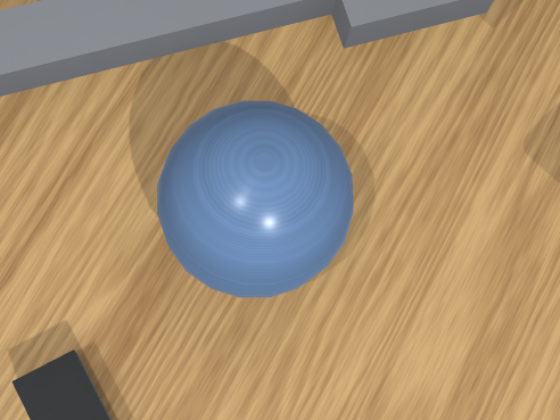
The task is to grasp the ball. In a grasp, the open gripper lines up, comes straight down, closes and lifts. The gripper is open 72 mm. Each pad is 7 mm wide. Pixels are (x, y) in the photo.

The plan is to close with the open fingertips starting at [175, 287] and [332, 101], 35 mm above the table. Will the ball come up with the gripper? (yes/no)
yes
